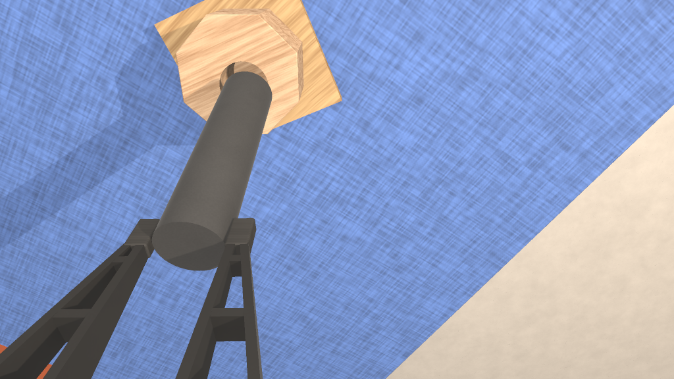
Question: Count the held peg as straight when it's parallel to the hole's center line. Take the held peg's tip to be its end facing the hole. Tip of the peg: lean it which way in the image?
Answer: Left
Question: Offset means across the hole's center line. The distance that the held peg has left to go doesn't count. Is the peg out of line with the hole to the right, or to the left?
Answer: right
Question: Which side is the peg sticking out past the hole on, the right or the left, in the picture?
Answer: right
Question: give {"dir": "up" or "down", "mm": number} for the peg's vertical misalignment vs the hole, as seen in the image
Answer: {"dir": "down", "mm": 1.7}
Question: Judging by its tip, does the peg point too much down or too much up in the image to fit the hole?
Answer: up
